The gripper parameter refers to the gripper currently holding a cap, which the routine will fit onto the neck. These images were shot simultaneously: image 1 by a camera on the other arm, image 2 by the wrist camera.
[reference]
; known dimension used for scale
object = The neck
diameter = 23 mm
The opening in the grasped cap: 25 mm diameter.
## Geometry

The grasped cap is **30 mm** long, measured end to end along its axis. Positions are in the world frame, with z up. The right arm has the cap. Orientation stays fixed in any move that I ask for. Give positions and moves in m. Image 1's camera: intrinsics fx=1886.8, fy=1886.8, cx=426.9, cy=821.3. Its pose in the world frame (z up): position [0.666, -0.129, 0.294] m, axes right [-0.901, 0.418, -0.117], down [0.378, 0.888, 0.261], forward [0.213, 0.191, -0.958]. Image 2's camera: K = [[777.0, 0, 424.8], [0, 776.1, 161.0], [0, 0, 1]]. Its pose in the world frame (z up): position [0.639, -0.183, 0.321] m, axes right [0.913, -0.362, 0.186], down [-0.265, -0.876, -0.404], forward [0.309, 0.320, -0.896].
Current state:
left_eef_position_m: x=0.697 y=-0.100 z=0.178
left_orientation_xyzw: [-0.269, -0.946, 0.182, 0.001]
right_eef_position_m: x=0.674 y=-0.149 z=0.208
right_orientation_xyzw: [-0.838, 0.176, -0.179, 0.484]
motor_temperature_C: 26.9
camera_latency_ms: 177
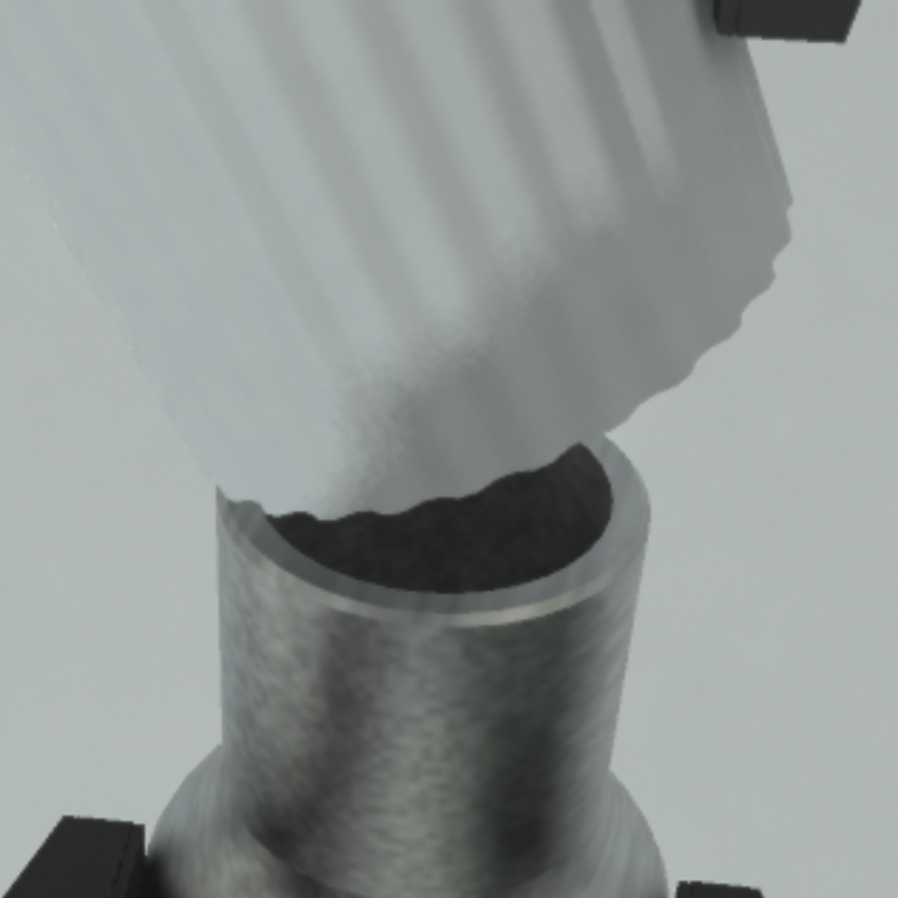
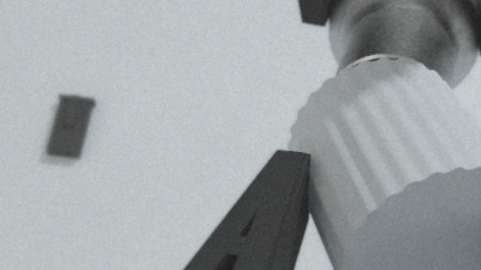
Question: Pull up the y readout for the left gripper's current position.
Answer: -0.100
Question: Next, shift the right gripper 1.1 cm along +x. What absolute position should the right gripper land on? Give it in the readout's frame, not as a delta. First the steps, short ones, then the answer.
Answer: Now at x=0.674 y=-0.149 z=0.208
Move by x=0.011 y=0.000 z=0.000
x: 0.674 + 0.011 = 0.685
y: -0.149 + 0.000 = -0.149
z: 0.208 + 0.000 = 0.208
Answer: x=0.685 y=-0.149 z=0.208
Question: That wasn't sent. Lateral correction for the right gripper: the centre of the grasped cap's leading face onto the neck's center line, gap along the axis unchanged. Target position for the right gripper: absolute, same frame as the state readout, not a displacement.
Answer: x=0.675 y=-0.150 z=0.207
